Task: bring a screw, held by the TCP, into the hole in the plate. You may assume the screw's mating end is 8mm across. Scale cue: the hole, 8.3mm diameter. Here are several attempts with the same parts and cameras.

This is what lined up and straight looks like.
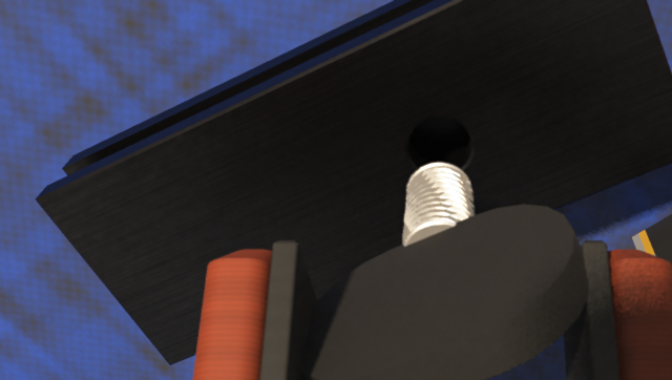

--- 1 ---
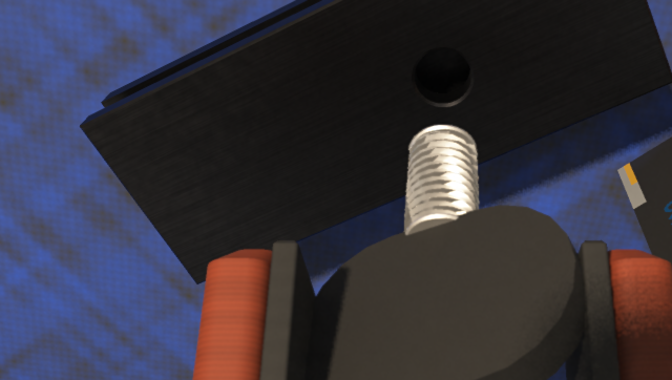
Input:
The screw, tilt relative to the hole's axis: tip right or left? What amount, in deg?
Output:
right, 1.1 deg
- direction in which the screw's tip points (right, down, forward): [0.02, -0.74, 0.67]

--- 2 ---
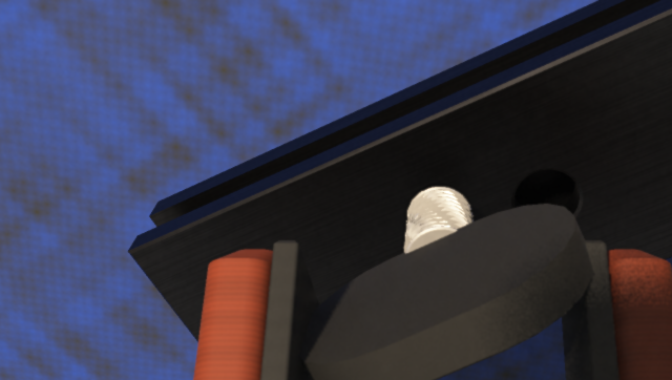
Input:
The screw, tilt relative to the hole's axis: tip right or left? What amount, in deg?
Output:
left, 1.7 deg
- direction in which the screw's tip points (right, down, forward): [-0.01, -0.37, 0.93]

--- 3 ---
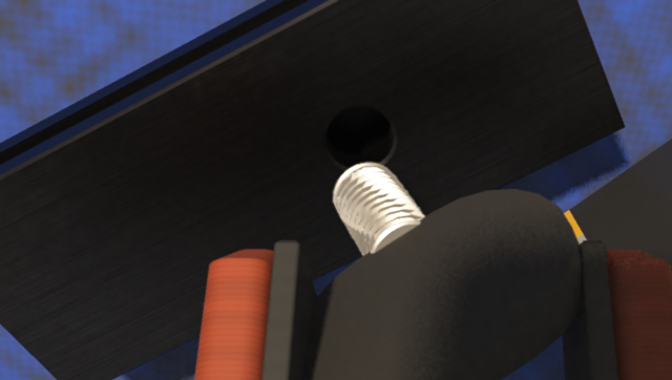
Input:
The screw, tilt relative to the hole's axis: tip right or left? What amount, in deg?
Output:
left, 12.7 deg
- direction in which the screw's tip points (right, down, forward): [-0.37, -0.51, 0.78]

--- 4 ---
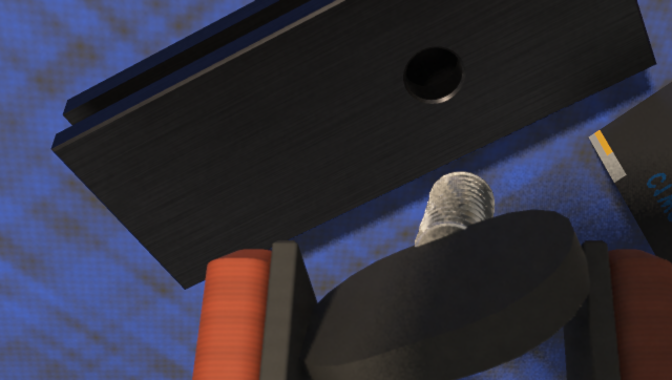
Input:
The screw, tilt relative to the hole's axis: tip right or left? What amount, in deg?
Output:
right, 11.9 deg
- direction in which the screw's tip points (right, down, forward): [0.11, -0.46, 0.88]

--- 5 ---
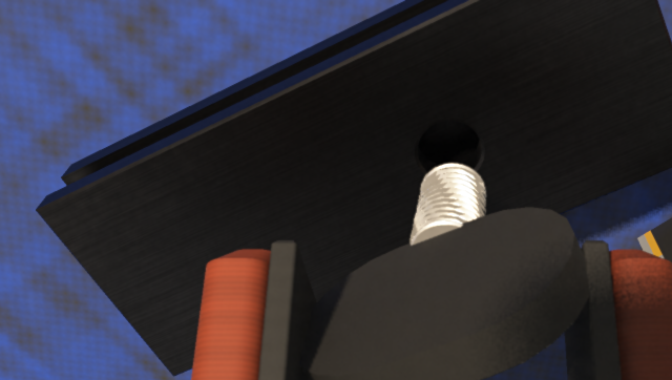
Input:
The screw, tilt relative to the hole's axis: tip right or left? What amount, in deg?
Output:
right, 5.8 deg
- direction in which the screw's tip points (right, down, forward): [0.07, -0.51, 0.86]

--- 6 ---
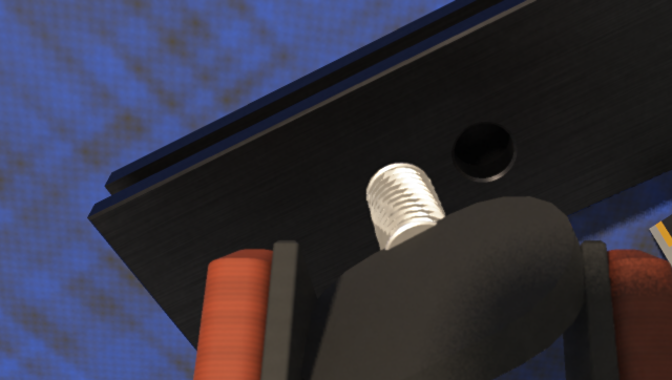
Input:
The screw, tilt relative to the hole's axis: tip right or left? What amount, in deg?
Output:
left, 6.3 deg
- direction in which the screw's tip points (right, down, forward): [-0.20, -0.51, 0.83]

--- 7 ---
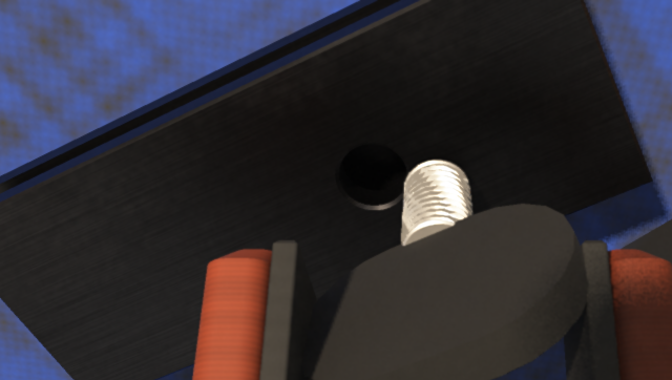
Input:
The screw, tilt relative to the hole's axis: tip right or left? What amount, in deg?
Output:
left, 0.9 deg
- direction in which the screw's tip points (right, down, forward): [-0.01, -0.53, 0.85]
